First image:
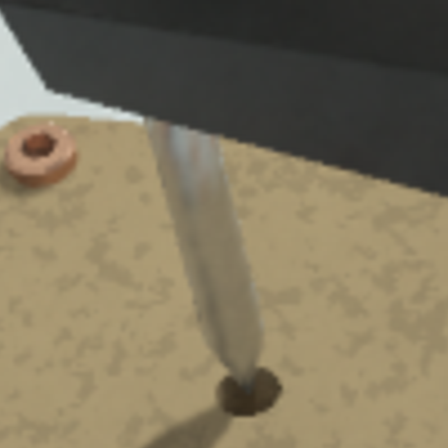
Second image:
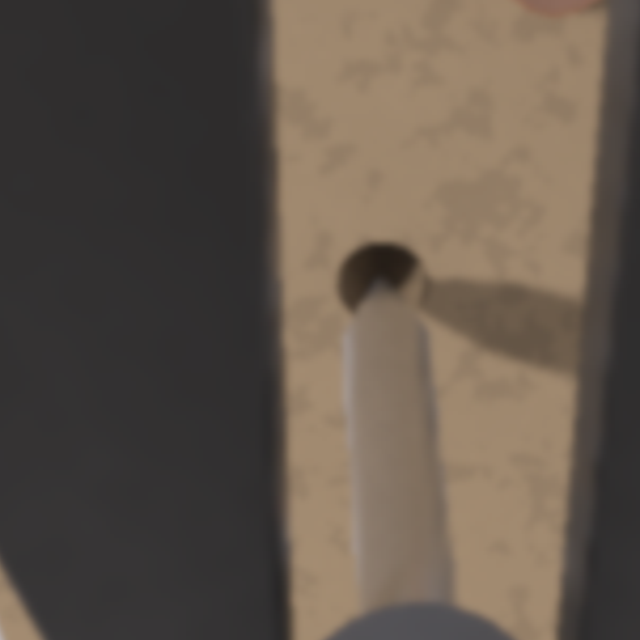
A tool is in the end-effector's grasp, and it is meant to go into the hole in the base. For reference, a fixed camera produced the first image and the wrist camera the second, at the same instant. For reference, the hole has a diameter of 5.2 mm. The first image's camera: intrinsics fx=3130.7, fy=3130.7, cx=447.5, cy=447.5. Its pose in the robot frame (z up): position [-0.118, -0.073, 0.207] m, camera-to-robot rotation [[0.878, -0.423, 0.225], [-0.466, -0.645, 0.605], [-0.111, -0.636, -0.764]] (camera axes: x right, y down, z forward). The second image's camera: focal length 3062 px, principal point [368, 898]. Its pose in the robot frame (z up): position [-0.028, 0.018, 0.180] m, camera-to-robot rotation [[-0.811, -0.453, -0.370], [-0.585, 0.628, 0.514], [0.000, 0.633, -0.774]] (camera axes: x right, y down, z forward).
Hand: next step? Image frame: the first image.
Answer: Swing the tool's rear end 2° further from the camera, pivoting on its leading end. Then slide it straight in.
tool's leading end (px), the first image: [248, 389]
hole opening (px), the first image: [248, 391]
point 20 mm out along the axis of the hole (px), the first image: [203, 210]
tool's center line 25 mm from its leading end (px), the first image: [192, 169]
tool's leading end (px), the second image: [381, 284]
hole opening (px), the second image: [382, 283]
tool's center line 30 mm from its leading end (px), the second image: [406, 577]
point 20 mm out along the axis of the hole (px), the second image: [384, 475]
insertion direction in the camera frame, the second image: [0.00, -0.63, 0.77]
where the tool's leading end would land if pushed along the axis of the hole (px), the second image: [381, 282]
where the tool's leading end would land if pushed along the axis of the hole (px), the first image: [249, 391]
